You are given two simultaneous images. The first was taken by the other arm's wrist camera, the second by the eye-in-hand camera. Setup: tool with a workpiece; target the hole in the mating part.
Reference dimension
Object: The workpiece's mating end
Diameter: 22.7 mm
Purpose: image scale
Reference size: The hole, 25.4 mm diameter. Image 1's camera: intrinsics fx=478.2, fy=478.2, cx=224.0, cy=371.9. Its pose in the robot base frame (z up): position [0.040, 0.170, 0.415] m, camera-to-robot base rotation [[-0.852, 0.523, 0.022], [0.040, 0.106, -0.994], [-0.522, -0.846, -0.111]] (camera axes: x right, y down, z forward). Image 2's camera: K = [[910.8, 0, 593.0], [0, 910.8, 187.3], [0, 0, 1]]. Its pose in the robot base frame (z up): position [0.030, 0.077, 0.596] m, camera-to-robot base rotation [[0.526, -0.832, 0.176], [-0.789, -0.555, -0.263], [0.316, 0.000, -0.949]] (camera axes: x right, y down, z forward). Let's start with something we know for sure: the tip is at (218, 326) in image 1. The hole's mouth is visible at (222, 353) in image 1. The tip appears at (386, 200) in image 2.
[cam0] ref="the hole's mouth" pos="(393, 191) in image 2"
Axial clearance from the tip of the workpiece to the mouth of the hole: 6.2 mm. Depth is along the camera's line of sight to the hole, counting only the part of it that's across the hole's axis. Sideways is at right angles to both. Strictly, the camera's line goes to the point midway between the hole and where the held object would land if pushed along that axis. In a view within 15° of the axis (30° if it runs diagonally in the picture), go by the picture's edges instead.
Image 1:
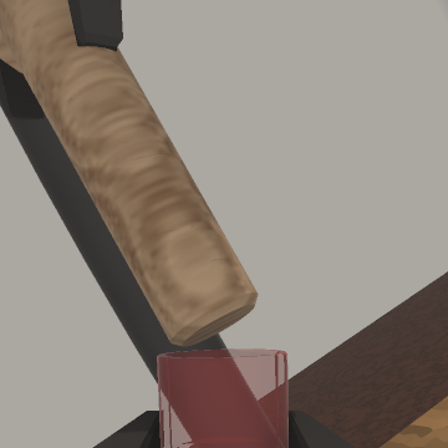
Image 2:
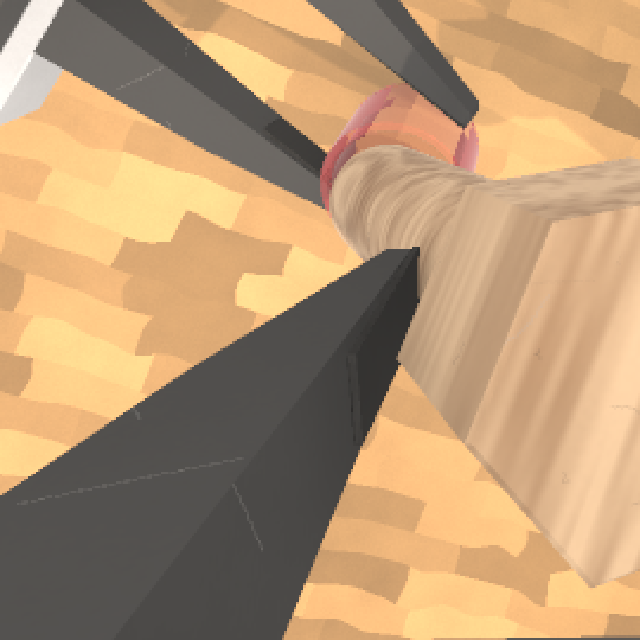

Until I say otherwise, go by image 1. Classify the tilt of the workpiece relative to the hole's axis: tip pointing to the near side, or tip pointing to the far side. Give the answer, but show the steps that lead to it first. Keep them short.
If it were straight, the workpiece would be seen about 89° from end-on
It's seen about 99° from end-on
Its tail end leans 99 - 89 = 10° to the far side, so its tip points to the near side
Answer: near side
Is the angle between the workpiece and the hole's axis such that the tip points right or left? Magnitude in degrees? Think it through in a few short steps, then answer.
Tip at (218, 326)
50 mm back along its center line: (115, 141)
If it were straight, that would be at (212, 93)
The difference has a component of 102.3 px left
At about 4.44 px/mm, that's 102.3 / 4.44 = 23.0 mm
Its tail end leans asin(23.0 / 50) = 27° that way, so its tip points right
Answer: 27° right
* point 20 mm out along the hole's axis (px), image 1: (219, 264)
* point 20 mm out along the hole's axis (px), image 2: (372, 237)
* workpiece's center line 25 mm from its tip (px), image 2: (419, 221)
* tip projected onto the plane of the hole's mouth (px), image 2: (392, 187)
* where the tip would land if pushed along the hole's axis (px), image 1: (219, 353)
